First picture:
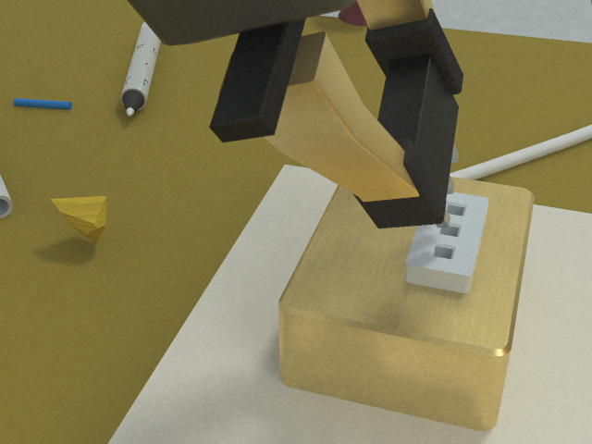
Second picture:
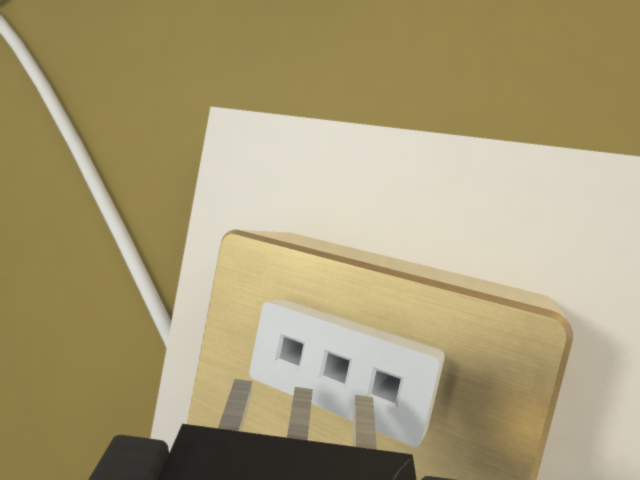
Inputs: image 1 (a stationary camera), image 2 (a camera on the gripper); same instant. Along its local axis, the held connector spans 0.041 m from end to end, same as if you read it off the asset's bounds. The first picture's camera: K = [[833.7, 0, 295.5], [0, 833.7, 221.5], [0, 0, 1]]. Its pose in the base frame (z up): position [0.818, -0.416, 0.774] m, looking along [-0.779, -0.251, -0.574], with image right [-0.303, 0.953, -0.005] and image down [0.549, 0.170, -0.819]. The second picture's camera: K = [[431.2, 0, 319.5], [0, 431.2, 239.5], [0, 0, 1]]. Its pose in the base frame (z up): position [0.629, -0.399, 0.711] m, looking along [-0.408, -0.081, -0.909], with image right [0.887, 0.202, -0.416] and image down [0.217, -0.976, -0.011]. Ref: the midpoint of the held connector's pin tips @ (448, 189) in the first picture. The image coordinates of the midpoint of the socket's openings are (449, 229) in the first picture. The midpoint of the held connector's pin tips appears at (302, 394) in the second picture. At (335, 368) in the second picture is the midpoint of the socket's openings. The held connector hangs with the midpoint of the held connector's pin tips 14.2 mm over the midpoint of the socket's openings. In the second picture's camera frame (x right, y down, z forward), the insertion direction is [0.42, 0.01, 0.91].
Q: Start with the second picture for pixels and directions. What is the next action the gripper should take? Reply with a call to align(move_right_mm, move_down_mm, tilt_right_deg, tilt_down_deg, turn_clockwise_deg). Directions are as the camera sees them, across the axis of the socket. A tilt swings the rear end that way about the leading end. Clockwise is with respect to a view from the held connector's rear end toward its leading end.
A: align(1.0, -1.6, -19, -25, 0)
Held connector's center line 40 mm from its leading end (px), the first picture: (401, 108)
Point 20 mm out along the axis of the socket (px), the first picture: (455, 175)
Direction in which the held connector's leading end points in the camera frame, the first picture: [0.45, 0.53, 0.72]
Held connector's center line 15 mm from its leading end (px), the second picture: (294, 460)
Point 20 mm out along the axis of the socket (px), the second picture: (293, 396)
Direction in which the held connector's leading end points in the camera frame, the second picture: [0.06, -0.41, 0.91]
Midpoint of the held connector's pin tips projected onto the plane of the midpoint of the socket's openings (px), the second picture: (330, 375)
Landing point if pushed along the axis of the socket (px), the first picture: (444, 226)

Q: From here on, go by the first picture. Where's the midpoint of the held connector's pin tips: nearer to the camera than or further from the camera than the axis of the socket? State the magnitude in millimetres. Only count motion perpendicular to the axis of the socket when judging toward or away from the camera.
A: Further, 0.8 mm

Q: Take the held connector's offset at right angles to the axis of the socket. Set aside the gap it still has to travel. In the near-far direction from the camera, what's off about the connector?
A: It's too far from the camera.
